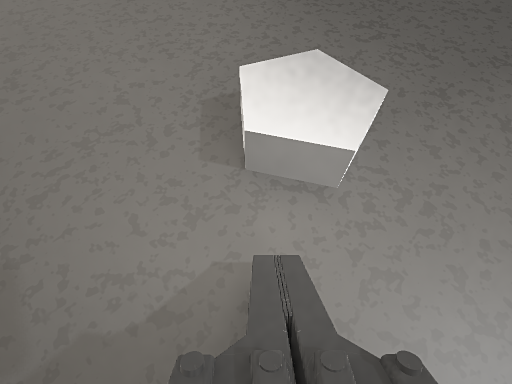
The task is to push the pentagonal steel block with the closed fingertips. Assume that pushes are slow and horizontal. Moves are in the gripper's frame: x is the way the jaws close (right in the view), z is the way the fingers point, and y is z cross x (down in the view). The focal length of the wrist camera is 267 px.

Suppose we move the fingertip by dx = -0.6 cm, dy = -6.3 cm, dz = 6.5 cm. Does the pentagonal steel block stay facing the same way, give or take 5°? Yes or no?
No
